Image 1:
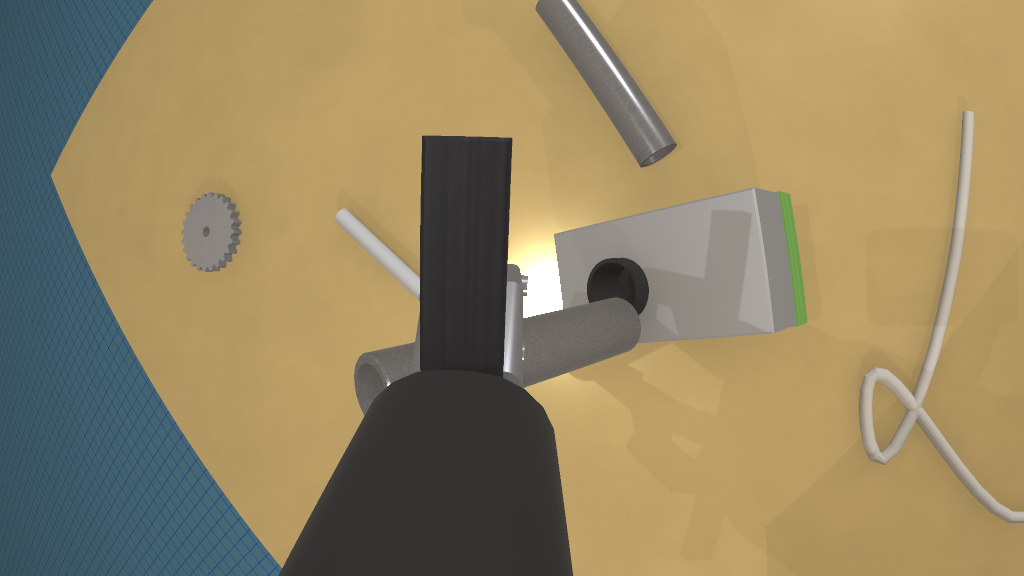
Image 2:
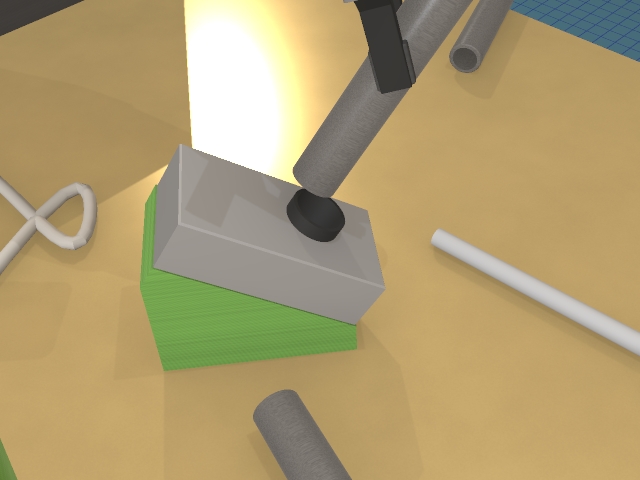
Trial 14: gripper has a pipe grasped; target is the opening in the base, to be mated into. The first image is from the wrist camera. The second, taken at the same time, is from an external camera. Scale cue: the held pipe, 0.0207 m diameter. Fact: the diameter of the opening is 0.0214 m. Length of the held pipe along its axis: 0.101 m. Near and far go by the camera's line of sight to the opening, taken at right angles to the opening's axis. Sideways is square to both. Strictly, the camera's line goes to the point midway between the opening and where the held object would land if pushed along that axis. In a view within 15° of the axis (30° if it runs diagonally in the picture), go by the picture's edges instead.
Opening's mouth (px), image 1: (612, 290)
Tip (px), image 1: (617, 325)
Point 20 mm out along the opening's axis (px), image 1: (578, 294)
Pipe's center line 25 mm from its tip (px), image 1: (573, 338)
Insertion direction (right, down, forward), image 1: [0.72, -0.06, 0.69]
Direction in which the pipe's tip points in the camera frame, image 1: [0.74, -0.13, 0.66]
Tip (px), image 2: (313, 180)
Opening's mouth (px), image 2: (319, 209)
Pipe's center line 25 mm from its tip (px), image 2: (344, 136)
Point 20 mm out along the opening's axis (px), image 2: (344, 175)
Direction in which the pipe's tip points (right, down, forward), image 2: [-0.51, 0.69, 0.51]
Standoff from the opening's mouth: 4 mm
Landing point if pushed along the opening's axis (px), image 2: (309, 186)
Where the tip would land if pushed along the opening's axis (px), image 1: (623, 324)
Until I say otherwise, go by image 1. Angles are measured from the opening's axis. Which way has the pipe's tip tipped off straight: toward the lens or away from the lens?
Toward the lens, by 2.0°.
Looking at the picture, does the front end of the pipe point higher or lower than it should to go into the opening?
higher
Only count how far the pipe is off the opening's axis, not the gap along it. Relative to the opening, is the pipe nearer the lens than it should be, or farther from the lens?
Nearer
